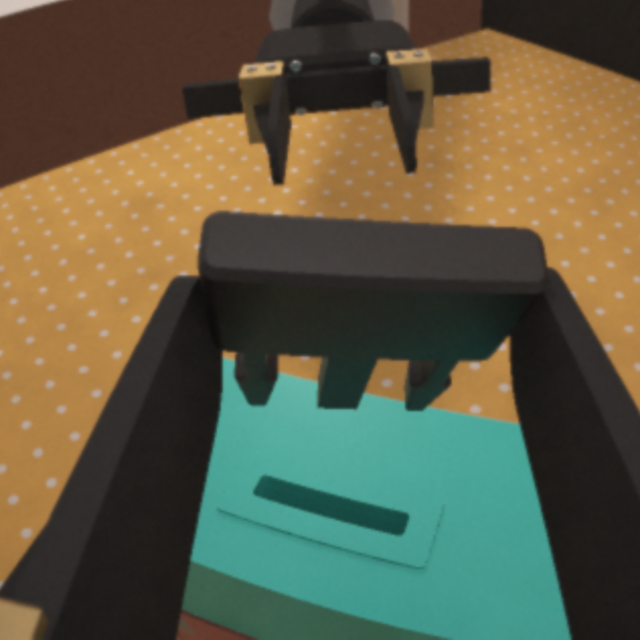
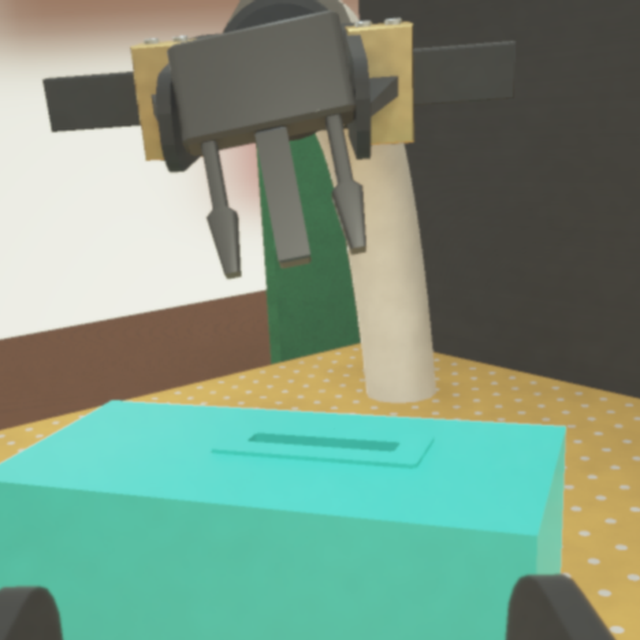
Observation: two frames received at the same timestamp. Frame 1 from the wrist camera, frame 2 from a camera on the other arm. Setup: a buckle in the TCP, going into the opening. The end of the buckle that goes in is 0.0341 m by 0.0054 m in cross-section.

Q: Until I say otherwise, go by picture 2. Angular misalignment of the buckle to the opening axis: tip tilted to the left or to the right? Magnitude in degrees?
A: Right, 7 degrees

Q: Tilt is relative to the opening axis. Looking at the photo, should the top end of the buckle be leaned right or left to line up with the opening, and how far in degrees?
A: Right, 7°

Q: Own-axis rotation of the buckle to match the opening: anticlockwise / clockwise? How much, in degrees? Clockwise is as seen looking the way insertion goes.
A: Clockwise, 20 degrees

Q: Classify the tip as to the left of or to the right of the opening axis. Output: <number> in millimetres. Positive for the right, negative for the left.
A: -3.6

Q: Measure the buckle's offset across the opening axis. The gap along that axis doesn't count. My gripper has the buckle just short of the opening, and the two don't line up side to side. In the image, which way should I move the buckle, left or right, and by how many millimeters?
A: Right, 3.6 mm

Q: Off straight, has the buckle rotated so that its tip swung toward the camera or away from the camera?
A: Toward the camera

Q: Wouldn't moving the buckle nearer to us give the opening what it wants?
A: Yes

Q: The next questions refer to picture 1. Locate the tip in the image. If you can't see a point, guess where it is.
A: [336, 395]

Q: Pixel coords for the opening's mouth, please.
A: [329, 505]

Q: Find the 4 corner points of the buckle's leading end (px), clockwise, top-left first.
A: [249, 375], [423, 382], [424, 411], [247, 405]

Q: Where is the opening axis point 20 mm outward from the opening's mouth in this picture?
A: [323, 454]

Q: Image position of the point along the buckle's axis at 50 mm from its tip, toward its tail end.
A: [377, 258]

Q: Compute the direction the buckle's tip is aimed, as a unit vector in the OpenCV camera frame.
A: [-0.12, 0.61, 0.78]

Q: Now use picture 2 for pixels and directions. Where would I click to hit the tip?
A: [295, 263]

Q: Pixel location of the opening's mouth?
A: [322, 441]

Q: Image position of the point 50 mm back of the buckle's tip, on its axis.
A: [254, 43]

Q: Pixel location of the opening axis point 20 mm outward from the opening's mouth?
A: [317, 355]

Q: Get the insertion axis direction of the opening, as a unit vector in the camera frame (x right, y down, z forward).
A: [0.07, 0.95, 0.31]

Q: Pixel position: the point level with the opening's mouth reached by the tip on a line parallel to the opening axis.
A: [306, 440]

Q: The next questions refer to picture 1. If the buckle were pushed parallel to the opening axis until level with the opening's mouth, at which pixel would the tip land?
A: [346, 510]

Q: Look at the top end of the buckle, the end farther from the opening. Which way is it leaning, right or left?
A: Right

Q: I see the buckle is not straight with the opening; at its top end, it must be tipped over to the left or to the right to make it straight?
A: It must be tipped to the left.
